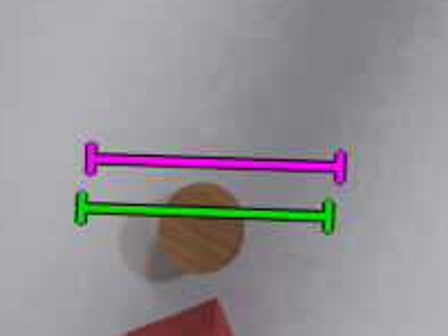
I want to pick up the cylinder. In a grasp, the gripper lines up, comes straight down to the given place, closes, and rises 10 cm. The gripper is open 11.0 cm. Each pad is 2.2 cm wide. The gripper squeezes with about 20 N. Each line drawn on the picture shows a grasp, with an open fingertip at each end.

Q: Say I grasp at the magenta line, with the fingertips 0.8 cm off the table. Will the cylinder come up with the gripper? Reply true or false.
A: false
